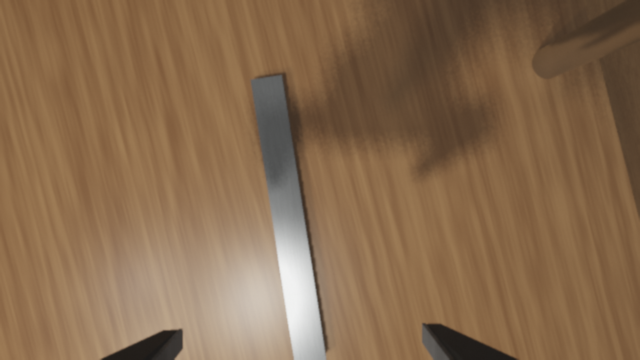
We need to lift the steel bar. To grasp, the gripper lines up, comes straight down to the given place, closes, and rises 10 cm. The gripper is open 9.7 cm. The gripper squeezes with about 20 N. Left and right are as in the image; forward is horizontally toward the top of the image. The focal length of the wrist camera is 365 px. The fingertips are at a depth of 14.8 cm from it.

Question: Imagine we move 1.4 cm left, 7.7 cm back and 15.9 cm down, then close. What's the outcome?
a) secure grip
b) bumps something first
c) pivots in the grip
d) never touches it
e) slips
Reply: c

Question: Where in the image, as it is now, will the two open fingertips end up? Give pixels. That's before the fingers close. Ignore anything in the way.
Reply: (233, 348) and (348, 345)

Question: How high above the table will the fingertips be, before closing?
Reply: 0.6 cm

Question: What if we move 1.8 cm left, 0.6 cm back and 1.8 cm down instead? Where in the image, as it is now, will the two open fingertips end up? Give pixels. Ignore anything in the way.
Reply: (157, 335) and (371, 330)

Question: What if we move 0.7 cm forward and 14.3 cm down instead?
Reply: (247, 251) and (368, 248)

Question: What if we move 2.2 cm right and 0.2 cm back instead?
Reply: (238, 342) and (475, 336)

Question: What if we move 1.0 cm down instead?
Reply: (191, 327) and (414, 322)
